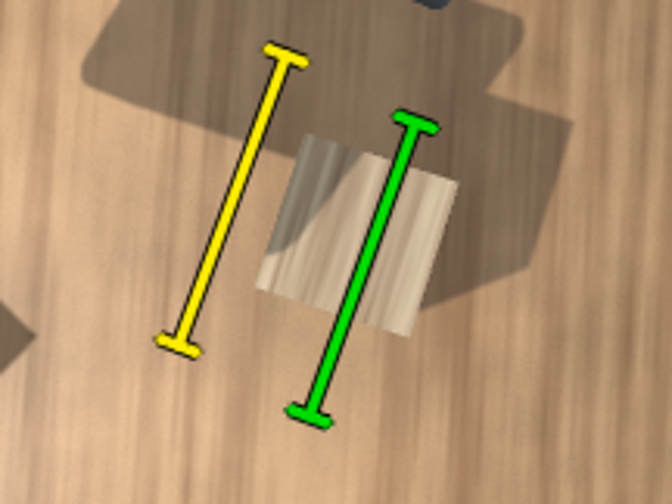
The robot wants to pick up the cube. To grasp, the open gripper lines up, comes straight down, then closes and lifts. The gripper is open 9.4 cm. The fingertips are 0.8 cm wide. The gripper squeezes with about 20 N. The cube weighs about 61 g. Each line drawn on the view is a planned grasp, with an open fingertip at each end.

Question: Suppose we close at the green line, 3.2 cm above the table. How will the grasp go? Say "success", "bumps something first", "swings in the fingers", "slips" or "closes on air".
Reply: success
